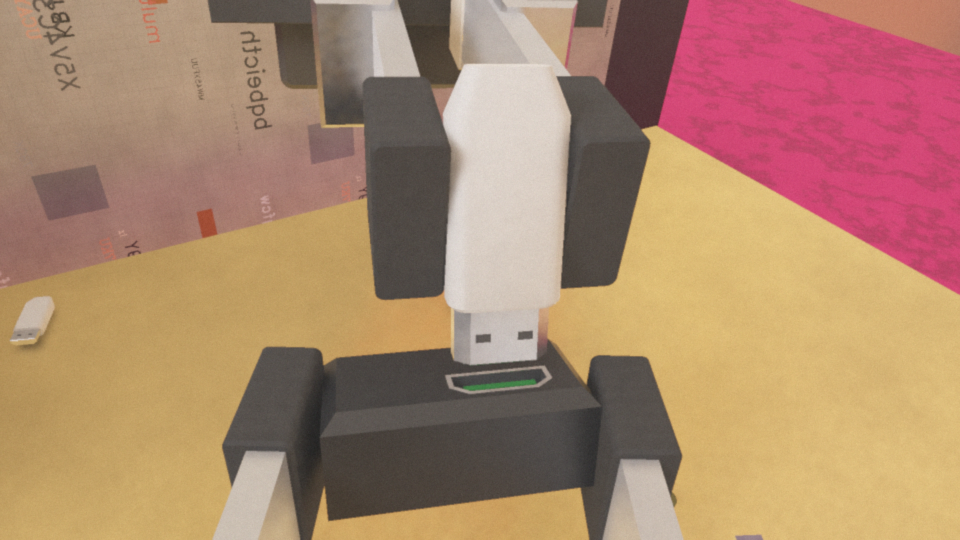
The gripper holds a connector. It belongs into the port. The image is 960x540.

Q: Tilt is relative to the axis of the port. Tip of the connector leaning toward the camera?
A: No
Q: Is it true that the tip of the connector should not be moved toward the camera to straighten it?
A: No
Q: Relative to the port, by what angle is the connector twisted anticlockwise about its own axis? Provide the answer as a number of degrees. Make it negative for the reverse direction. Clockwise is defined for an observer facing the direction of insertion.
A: 0
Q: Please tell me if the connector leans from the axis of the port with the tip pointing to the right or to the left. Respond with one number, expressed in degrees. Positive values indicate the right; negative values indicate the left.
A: -1
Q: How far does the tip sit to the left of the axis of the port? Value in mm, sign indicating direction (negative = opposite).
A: 0.0
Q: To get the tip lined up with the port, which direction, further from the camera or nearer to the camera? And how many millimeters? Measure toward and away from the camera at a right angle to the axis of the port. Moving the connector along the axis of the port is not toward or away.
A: 1.7 mm further
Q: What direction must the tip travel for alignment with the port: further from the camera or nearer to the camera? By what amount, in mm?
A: 1.7 mm further
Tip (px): [500, 356]
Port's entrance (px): [500, 380]
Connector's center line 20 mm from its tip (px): [503, 226]
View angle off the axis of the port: 62°
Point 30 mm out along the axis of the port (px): [501, 185]
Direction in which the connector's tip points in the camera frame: [-0.01, 0.93, 0.36]
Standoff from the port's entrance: 4.9 mm
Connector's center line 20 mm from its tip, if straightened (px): [500, 224]
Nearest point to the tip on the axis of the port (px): [500, 351]
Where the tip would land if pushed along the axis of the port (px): [500, 385]
